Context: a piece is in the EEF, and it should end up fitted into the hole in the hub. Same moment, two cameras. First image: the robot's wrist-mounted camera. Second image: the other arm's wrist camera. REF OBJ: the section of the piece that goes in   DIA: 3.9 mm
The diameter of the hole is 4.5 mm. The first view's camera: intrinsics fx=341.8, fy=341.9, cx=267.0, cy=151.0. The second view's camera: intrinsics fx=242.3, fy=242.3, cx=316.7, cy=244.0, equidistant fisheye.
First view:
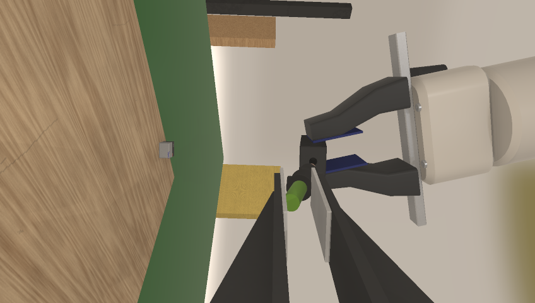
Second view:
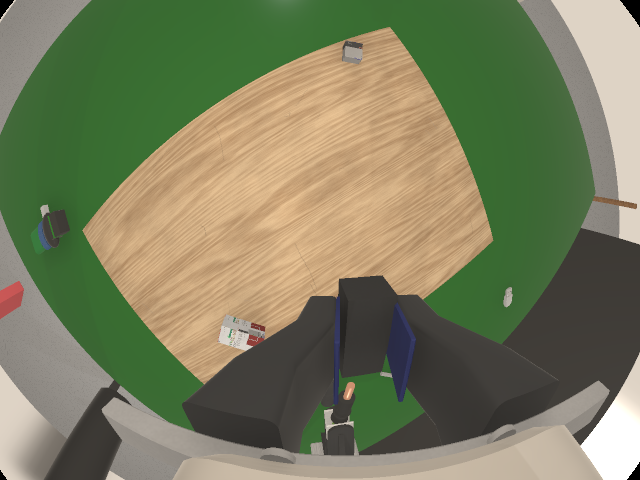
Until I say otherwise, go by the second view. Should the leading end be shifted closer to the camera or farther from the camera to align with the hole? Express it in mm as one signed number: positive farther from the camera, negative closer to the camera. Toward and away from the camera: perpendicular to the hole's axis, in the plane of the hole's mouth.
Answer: -0.5
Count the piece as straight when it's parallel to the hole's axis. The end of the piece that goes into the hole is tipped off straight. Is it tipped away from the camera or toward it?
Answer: toward
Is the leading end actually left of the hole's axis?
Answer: Yes
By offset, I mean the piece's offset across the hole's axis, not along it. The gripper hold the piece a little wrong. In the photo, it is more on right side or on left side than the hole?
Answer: Left side
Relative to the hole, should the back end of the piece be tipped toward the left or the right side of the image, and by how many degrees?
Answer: Toward the right side, 5 degrees
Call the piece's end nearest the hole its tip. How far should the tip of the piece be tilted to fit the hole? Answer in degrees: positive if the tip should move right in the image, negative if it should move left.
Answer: -5°
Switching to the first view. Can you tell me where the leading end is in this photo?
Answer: (311, 167)
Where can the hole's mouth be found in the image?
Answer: (313, 161)
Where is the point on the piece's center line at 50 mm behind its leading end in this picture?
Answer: (295, 194)
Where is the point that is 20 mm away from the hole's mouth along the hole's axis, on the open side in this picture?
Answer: (313, 171)
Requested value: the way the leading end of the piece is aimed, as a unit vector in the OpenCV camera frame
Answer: [0.24, -0.15, 0.96]
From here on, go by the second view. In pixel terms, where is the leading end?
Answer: (351, 385)
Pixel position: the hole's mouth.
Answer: (357, 363)
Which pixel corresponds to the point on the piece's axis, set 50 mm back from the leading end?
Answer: (337, 422)
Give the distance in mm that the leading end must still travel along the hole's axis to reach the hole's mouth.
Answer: 16.8 mm
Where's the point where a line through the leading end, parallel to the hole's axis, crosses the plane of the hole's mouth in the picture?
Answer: (354, 362)
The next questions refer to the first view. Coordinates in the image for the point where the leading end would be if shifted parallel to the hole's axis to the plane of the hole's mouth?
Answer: (311, 159)
